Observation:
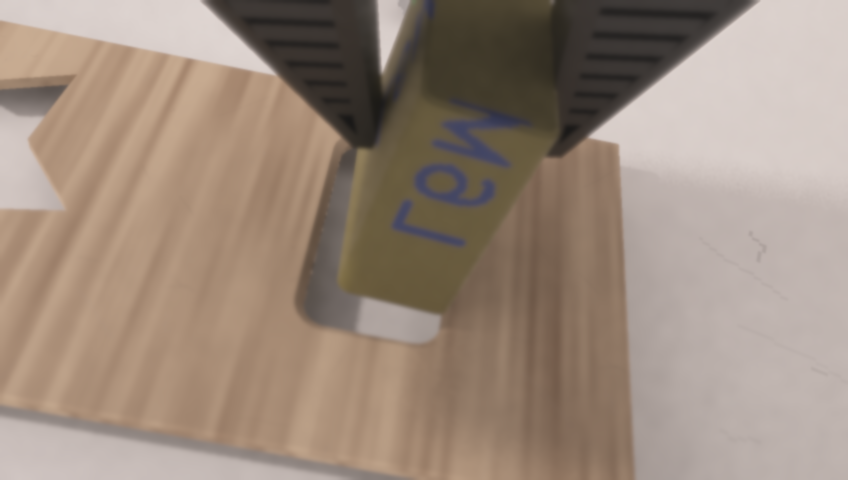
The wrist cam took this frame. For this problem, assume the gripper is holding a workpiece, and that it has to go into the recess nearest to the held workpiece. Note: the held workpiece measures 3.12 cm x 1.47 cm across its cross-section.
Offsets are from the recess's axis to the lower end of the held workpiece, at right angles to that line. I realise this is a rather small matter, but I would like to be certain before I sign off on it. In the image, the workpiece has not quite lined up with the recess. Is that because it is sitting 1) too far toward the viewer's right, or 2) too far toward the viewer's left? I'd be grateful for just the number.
1
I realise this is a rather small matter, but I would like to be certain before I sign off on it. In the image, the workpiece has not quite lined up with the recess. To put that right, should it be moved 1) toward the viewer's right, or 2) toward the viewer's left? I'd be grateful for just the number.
2
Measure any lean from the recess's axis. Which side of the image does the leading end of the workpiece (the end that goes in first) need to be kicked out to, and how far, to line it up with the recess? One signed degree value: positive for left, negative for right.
-10°
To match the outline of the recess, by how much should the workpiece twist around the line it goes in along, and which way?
Clockwise, 3°.
